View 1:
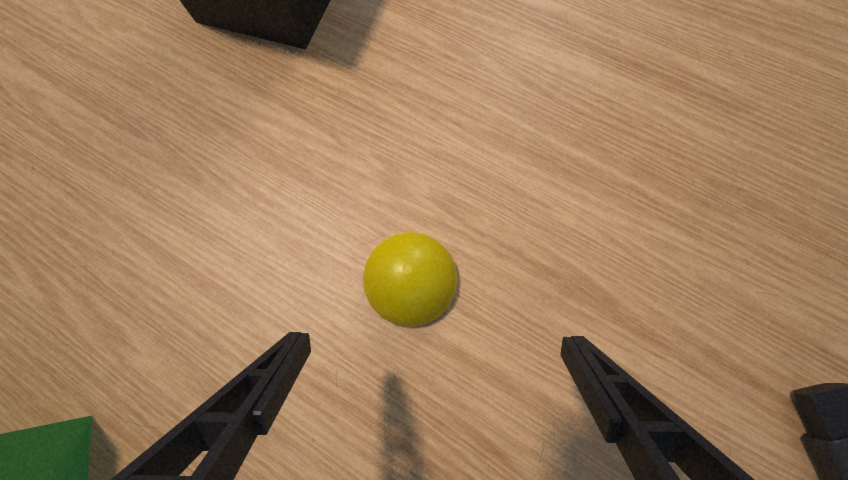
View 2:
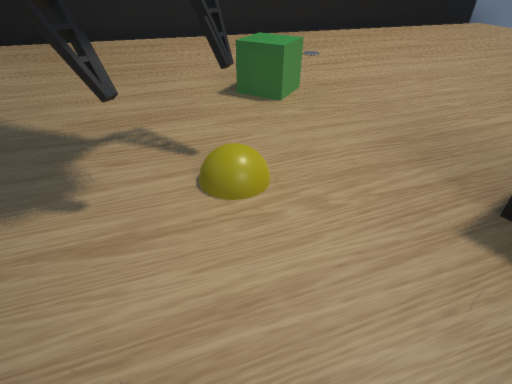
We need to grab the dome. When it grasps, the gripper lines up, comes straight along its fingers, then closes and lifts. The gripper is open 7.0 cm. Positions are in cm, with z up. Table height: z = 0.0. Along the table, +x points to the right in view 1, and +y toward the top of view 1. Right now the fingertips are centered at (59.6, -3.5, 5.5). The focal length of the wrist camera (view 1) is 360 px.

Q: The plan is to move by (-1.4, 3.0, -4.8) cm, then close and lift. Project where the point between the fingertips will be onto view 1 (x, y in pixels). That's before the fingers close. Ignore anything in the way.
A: (401, 273)

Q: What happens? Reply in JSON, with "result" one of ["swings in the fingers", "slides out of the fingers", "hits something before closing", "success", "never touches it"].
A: {"result": "success"}
